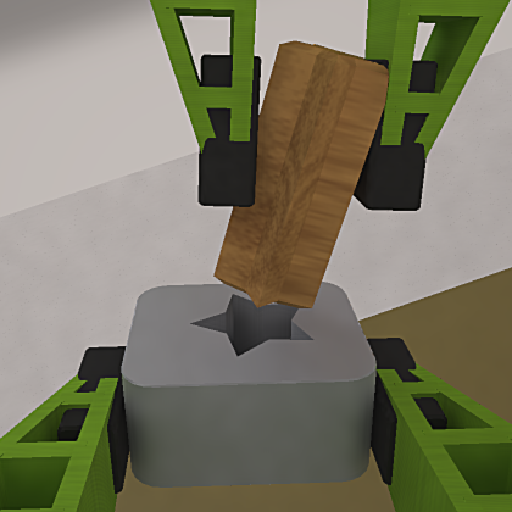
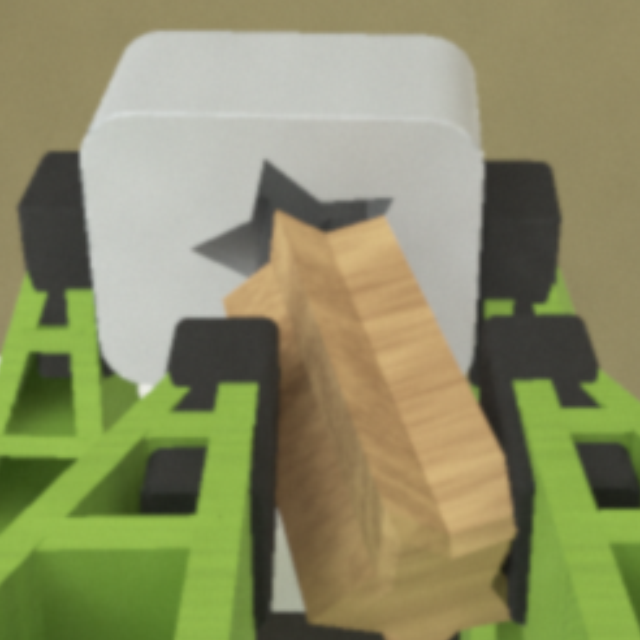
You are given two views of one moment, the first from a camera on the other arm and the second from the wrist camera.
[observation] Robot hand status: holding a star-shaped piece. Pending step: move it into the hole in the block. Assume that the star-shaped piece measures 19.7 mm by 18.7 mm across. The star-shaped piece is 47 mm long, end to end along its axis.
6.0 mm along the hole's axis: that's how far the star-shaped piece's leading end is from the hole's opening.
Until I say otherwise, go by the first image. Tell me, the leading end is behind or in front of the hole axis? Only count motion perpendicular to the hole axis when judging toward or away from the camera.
Behind
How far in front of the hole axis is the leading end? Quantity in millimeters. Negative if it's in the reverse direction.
-1.6
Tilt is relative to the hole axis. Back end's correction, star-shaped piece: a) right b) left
b
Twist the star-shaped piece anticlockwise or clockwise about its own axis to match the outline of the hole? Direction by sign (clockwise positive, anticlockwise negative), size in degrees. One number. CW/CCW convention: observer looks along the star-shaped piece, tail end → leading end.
6
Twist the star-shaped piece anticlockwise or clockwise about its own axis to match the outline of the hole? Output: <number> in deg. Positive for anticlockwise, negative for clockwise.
-6
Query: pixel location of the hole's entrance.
(255, 321)
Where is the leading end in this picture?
(262, 290)
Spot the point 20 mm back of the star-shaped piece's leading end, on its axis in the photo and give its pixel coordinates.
(292, 196)
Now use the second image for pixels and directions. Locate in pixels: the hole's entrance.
(302, 251)
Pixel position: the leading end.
(312, 271)
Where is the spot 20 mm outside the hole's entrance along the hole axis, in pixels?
(287, 362)
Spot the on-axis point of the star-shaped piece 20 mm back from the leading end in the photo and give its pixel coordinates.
(356, 387)
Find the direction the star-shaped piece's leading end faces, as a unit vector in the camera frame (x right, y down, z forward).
[-0.25, -0.45, 0.86]
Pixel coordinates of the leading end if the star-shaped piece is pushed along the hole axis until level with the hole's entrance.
(316, 241)
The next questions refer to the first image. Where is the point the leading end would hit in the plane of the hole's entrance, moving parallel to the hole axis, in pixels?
(262, 317)
